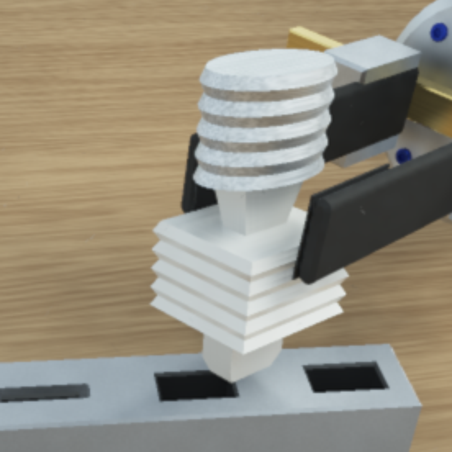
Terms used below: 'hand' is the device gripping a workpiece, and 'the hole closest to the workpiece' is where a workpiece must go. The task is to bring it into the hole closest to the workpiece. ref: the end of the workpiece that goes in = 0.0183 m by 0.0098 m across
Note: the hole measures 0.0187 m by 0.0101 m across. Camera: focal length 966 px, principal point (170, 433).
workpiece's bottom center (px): (240, 368)
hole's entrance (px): (196, 384)
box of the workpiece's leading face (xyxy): [210, 354, 270, 382]
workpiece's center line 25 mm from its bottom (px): (249, 276)
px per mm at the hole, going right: 4.0
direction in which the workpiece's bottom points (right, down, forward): [-0.05, 0.83, 0.55]
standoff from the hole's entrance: 4.4 mm
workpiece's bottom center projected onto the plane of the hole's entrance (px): (239, 381)
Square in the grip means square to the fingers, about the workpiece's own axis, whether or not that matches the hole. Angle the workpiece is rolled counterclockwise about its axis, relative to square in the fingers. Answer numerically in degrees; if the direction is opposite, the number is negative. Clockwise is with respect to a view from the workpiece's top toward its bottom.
-3
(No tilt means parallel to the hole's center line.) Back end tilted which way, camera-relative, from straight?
Away from the camera.
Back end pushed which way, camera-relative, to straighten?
Toward the camera.
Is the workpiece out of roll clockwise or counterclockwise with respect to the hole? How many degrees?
34° counterclockwise
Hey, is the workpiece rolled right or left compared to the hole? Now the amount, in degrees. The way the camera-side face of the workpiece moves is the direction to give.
34° right
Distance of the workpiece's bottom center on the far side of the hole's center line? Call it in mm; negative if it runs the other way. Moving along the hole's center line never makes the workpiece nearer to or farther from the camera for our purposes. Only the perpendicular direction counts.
3.0
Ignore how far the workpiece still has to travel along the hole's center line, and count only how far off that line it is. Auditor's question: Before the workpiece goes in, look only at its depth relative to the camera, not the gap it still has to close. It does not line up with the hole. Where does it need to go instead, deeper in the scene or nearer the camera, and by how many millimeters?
Nearer the camera, 3.0 mm
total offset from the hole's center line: 11.1 mm
